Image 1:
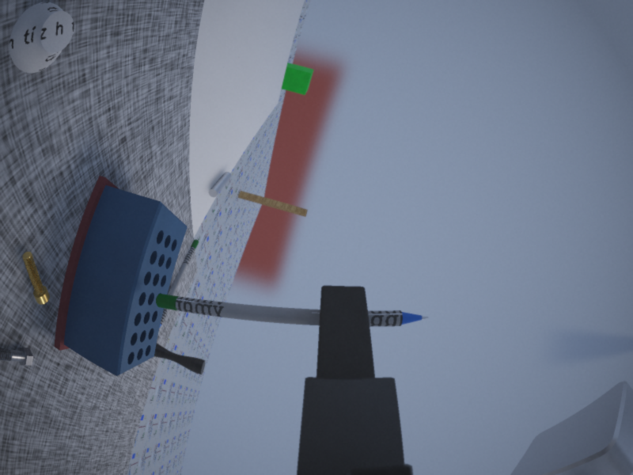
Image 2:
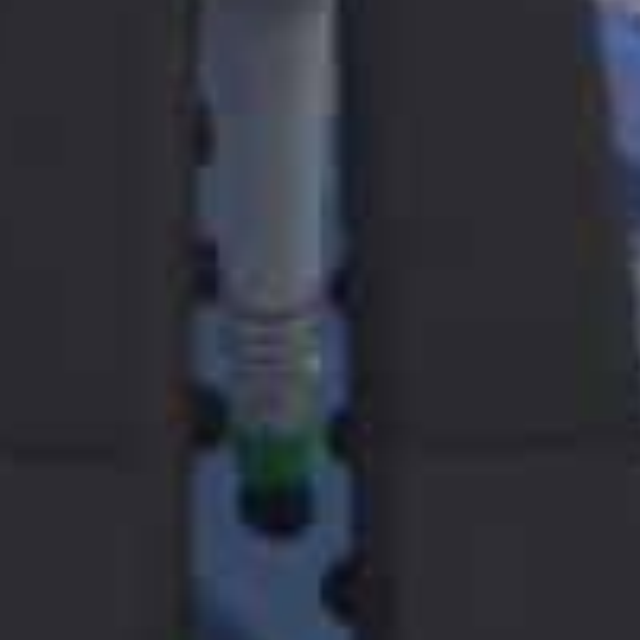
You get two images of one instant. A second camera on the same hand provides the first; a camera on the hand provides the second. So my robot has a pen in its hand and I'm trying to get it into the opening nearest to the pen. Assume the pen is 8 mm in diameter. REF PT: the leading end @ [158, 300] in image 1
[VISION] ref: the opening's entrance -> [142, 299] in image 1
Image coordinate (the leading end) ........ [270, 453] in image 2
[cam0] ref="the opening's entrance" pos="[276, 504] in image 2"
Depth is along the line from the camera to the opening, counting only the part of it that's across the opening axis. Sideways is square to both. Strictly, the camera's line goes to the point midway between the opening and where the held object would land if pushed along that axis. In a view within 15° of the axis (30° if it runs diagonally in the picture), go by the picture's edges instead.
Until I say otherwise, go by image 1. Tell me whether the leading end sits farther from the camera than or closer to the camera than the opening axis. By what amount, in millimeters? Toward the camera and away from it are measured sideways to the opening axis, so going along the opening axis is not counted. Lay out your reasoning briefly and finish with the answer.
Image 1: leading end at [158, 300], opening at [142, 299]
Image 2: leading end at [270, 453], opening at [276, 504]
Let g be the gap along the axis, d the offset away from image 1's camera, and s the offset downward in image 1
s ≈ -3.0 mm
In image 1 it looks 9.4 mm out along the axis: 0.9 g + 0.44 d = 9.4
In image 2 it looks 3.7 mm out along the axis: 0.45 g + 0.84 d - 0.3 s = 3.7
Solving: g = 11.9 mm, d = -3.1 mm
So: closer, 3.1 mm
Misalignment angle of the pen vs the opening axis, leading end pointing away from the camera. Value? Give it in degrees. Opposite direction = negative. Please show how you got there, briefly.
If it were straight, the pen would be seen about 67° from end-on
It's seen about 54° from end-on
Its back end leans 67 - 54 = 13° closer to the camera, so its leading end points farther from the camera
So: 13
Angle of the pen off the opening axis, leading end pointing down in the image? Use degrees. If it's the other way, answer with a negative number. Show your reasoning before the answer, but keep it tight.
Leading end at [158, 300]
50 mm back along its center line: [238, 311]
If it were straight, that would be at [239, 327]
The difference has a component of 14.1 px up in the image
At about 1.85 px/mm, that's 14.1 / 1.85 = 7.6 mm
Its back end leans asin(7.6 / 50) = 9° that way, so its leading end points down in the image
So: 9
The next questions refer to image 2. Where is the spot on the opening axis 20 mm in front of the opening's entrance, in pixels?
[336, 434]
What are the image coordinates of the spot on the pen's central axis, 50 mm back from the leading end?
[269, 223]
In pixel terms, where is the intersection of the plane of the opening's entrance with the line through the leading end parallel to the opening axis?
[237, 493]
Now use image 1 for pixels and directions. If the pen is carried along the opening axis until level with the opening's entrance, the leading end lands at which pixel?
[141, 293]
